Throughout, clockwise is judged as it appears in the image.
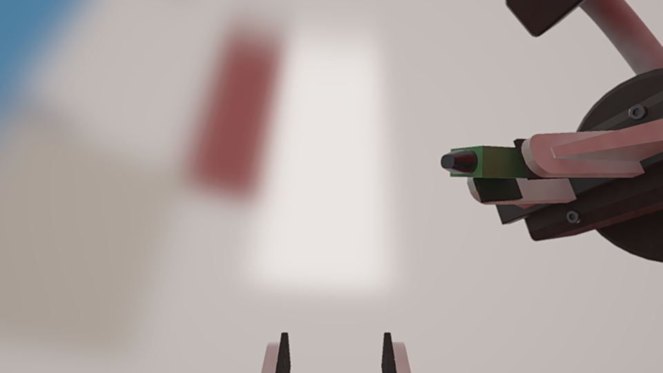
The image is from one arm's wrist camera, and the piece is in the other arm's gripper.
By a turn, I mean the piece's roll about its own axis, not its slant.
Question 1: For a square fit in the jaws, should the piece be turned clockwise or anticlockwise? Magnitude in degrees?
anticlockwise, 23°
